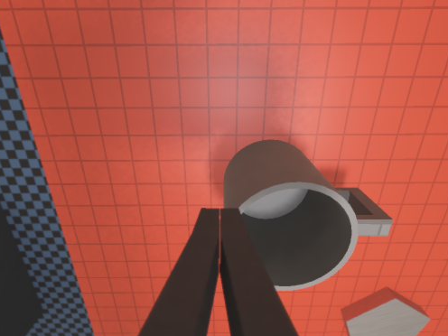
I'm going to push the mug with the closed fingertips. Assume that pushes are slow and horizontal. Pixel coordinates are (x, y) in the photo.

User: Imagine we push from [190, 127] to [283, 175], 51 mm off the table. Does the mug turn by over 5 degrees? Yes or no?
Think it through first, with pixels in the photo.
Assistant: In the photo, it goes mostly right.
The center of mass is at [283, 202]. Projected to the push's height, it's at [289, 216].
The push's line passes above the center of mass.
Pushing right, above the center of mass, turns it clockwise.
Answer: Yes
